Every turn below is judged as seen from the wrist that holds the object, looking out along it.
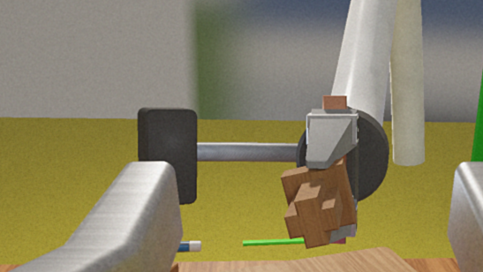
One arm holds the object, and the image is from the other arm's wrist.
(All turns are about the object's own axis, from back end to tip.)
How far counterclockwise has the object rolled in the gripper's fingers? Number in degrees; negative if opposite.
-13.5
